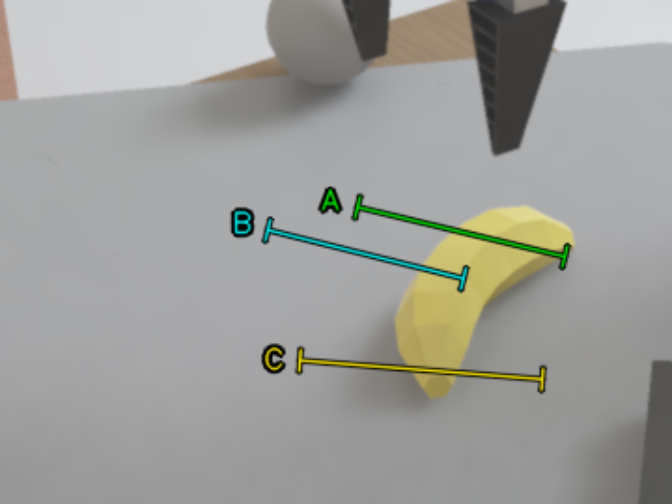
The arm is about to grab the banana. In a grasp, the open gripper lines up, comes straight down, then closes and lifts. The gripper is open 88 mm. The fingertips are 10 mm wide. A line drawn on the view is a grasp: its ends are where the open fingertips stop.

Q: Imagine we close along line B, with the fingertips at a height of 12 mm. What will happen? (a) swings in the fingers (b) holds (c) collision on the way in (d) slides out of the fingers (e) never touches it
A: c
